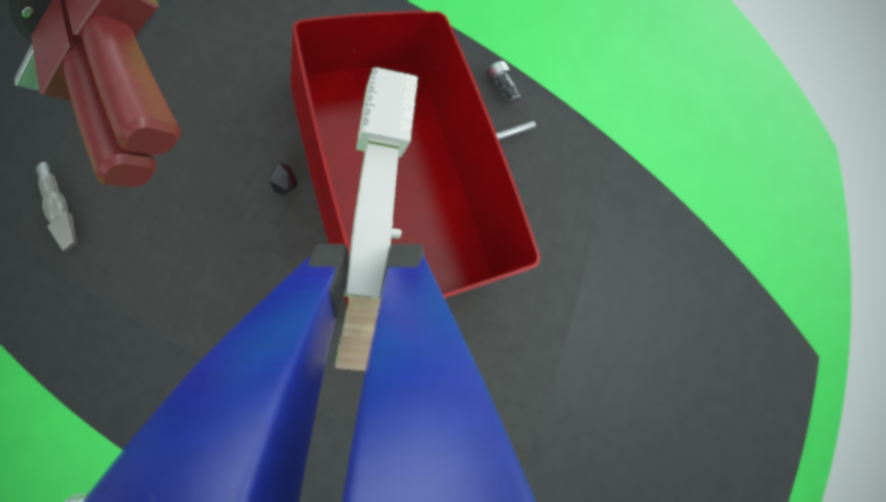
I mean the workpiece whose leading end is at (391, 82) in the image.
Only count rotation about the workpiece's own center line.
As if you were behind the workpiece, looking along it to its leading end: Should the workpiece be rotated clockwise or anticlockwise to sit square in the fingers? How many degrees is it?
Anticlockwise, 19 degrees

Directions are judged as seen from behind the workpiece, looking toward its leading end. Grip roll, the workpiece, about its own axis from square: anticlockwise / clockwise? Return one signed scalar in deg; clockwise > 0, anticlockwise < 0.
19
